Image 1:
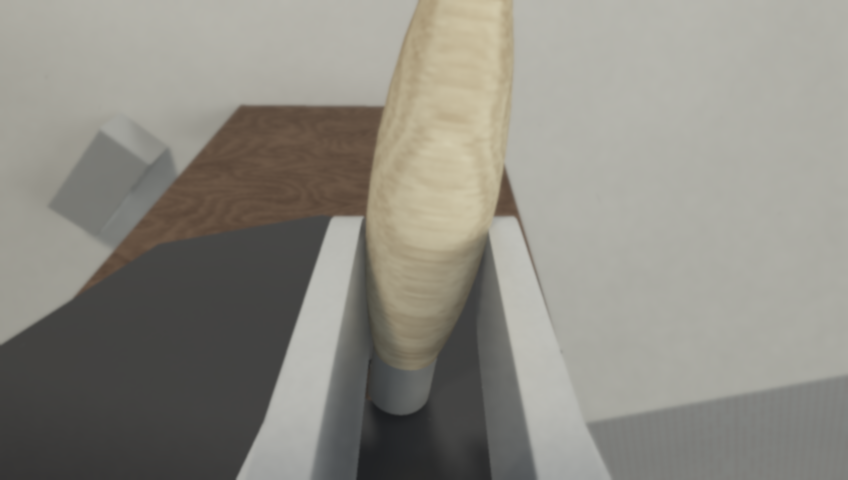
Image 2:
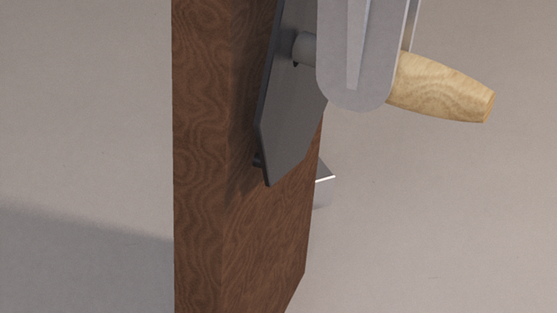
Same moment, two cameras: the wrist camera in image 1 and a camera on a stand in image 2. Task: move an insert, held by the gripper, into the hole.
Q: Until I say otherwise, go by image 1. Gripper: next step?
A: Tilt the insert's back end 8 degrees to the left and 2 degrees away from the viewer, pivoting on its tip. Move the insert 2.6 mm to the left and 4.1 mm away from the viewer. Then slide it straight in.
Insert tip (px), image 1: (397, 391)
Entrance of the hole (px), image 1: (382, 378)
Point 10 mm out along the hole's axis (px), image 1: (380, 333)
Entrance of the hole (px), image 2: (298, 51)
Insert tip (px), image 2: (299, 45)
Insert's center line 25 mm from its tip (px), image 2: (371, 69)
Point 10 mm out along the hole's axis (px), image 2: (328, 58)
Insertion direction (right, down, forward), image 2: [-0.93, -0.27, 0.24]
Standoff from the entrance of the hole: 0.8 mm
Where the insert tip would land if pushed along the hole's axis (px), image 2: (296, 45)
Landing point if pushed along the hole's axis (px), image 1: (398, 395)

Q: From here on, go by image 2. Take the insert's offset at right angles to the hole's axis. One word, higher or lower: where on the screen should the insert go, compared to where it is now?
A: lower

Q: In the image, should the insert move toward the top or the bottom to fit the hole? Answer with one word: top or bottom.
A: bottom
